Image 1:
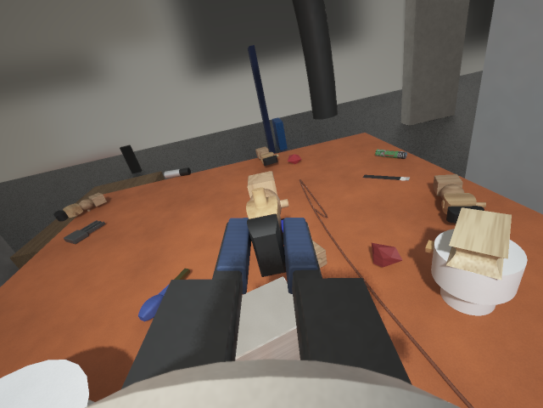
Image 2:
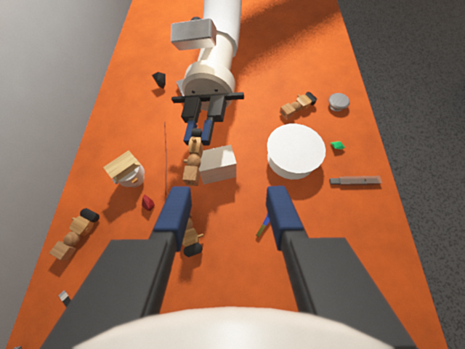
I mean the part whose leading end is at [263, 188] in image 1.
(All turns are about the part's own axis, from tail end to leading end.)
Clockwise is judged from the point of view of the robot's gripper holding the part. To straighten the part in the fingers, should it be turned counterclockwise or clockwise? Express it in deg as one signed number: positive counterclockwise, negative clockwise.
-12

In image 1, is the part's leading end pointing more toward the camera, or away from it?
Away
